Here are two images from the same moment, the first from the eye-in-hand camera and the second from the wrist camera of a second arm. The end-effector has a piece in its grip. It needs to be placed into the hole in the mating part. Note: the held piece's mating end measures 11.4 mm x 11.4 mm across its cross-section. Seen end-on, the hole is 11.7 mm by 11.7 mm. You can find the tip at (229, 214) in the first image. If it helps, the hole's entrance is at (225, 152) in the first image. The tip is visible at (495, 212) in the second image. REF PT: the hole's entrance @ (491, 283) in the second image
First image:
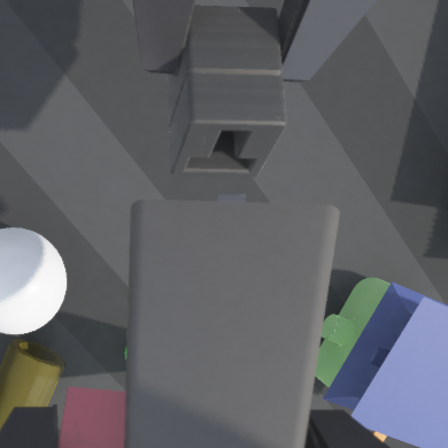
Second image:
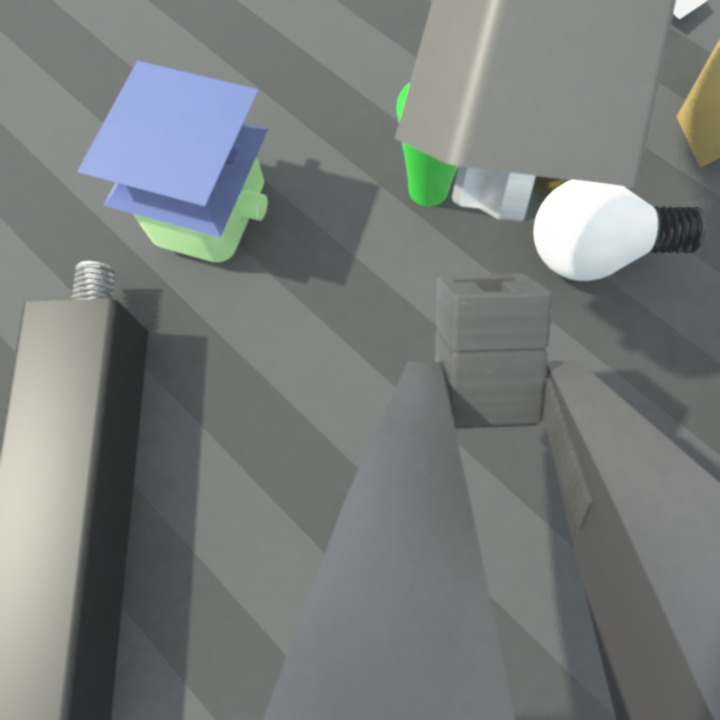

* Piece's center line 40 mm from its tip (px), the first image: (211, 429)
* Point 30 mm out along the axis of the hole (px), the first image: (235, 311)
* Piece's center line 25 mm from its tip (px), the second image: (536, 45)
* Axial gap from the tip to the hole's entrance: 12.1 mm
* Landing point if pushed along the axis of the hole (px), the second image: (491, 283)
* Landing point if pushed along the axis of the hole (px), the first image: (225, 152)
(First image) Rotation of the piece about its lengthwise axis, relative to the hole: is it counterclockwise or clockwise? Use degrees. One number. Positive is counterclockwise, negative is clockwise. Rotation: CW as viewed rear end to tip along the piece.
12
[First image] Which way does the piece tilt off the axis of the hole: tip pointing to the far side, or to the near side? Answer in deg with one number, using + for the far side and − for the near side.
9
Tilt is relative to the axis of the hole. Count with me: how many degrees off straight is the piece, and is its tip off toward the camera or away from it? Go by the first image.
9 degrees, away from the camera.
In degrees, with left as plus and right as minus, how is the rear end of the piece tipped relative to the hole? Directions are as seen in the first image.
+7°
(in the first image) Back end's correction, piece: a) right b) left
a
